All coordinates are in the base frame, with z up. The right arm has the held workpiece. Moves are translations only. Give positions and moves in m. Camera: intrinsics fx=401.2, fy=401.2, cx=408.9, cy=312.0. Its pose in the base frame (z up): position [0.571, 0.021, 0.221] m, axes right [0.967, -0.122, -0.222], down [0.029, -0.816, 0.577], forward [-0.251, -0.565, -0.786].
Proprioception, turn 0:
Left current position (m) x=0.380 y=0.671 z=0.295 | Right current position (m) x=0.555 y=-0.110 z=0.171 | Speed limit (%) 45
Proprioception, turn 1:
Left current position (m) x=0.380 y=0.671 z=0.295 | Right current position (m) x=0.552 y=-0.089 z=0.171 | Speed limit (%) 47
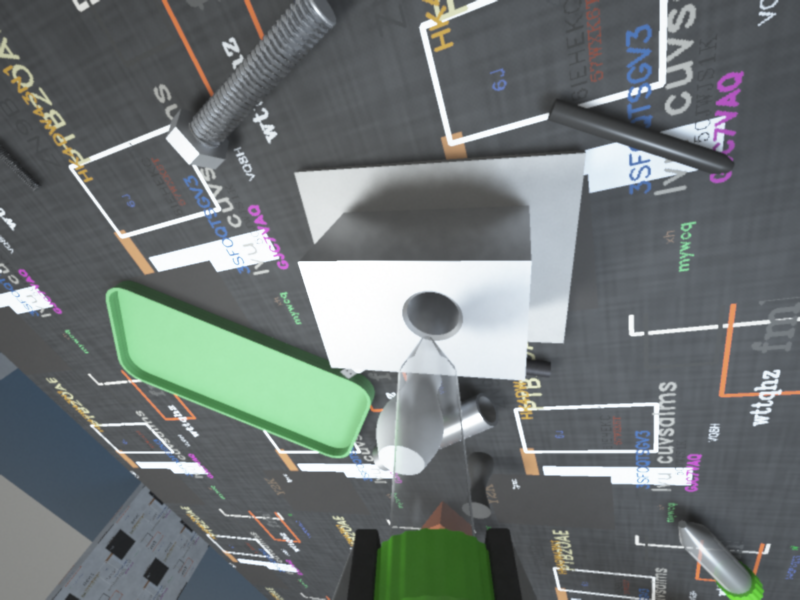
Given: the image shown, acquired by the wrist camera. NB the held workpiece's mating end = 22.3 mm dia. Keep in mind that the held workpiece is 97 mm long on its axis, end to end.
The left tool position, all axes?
x=0.380 y=0.671 z=0.295
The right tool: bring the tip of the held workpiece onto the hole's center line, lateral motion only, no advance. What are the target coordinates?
x=0.553 y=-0.084 z=0.171
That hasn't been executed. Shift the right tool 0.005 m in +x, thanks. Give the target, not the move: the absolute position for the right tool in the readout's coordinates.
x=0.557 y=-0.089 z=0.171
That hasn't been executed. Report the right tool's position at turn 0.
x=0.555 y=-0.110 z=0.171
